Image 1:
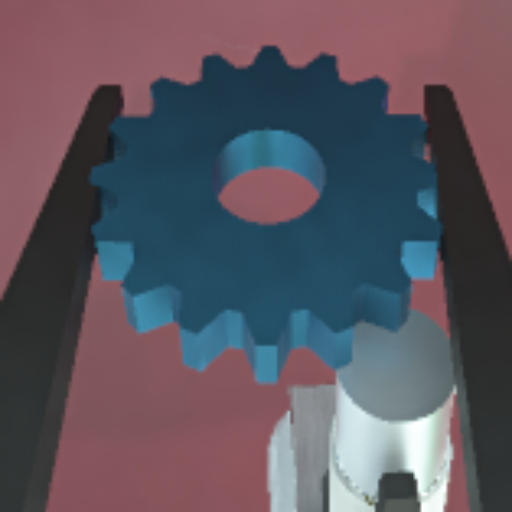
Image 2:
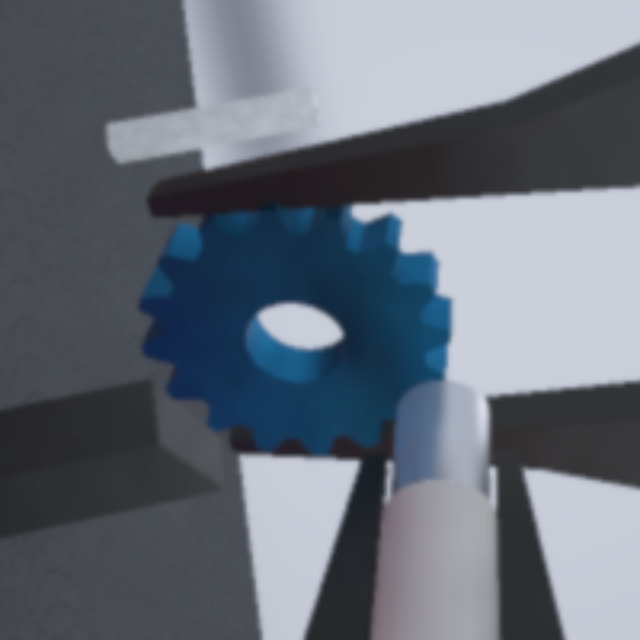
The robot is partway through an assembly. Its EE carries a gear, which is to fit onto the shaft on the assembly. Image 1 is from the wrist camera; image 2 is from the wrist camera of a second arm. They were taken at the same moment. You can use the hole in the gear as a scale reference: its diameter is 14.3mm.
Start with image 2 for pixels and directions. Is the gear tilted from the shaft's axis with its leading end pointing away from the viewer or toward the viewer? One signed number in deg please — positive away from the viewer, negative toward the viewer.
-1
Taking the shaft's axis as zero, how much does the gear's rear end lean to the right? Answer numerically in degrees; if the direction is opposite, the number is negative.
+1
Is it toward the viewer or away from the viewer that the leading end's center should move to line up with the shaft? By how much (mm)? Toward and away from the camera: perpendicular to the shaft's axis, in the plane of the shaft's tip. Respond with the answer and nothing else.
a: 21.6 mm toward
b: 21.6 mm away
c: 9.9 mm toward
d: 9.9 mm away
d
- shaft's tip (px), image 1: (395,361)
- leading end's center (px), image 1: (269,212)
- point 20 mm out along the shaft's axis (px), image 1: (403,257)
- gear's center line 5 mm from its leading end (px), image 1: (268,188)
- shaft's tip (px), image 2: (443,414)
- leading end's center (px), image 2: (295,344)
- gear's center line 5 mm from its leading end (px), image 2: (301,322)
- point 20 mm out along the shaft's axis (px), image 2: (445,329)
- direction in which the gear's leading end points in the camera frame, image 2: [-0.01, 0.55, -0.83]
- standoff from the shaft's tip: 0.8 mm
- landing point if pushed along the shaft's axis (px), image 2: (294,348)
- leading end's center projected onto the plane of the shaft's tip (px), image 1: (269,216)
